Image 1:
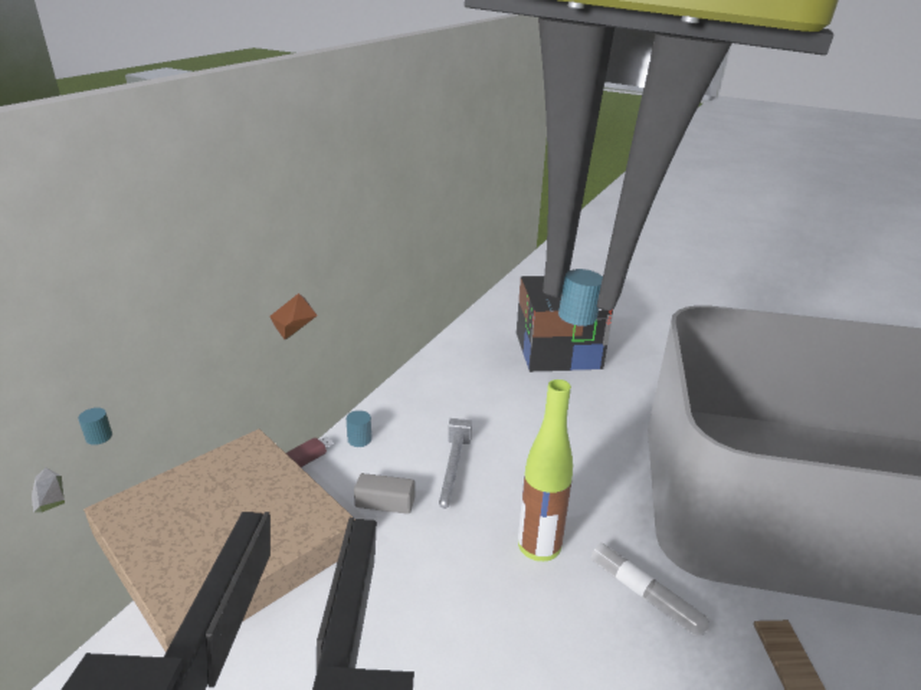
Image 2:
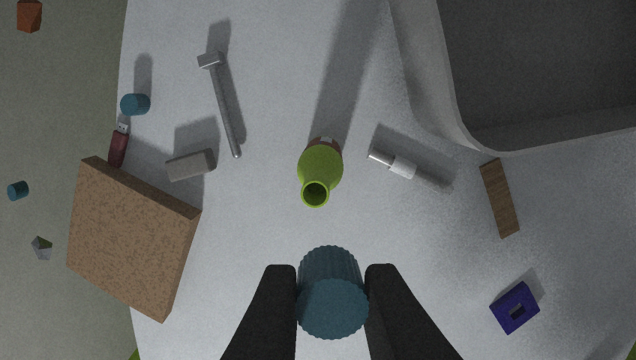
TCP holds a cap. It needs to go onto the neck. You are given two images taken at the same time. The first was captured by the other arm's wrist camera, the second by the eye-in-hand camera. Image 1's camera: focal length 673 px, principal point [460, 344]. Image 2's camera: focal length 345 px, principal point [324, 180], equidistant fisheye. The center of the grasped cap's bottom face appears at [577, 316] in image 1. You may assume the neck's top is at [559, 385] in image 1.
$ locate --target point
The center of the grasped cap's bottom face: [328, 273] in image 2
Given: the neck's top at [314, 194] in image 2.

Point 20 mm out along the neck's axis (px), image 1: [564, 346]
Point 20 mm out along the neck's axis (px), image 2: [311, 211]
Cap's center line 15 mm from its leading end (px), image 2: [331, 305]
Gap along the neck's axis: 40.6 mm
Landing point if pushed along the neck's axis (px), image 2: [330, 219]
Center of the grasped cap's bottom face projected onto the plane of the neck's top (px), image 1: [566, 399]
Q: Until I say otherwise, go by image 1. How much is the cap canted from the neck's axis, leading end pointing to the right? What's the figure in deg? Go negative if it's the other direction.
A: -3
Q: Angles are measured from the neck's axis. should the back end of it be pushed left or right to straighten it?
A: left
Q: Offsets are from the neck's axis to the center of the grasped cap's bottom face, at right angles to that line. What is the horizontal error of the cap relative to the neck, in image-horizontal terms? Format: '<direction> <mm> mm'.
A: right 3.7 mm
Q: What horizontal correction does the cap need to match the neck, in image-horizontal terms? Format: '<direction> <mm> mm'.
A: left 3.7 mm
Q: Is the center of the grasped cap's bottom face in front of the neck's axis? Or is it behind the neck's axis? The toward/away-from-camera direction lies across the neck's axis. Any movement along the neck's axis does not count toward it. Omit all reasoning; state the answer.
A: In front
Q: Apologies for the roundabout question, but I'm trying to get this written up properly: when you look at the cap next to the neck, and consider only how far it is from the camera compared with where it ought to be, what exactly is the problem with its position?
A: It's too close to the camera
